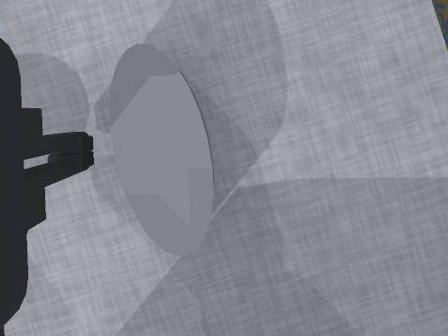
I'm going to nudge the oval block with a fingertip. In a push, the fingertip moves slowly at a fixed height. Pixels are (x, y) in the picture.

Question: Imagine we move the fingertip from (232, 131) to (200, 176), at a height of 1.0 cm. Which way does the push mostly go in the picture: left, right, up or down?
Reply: down

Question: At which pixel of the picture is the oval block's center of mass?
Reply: (165, 146)

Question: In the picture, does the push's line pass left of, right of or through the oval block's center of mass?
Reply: Right of it

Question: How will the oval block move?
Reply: It slides, and turns clockwise by about 20° (seen from above).
